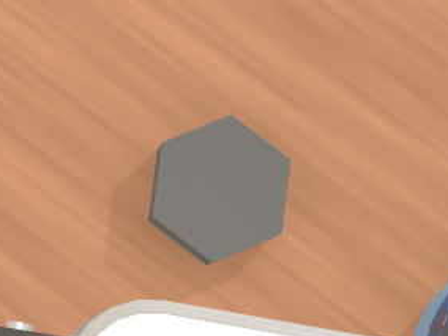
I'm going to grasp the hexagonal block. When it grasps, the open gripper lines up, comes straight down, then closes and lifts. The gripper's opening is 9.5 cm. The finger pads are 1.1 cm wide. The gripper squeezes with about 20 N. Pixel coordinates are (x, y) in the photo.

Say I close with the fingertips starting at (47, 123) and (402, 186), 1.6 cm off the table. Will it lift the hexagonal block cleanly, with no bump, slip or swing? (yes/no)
no
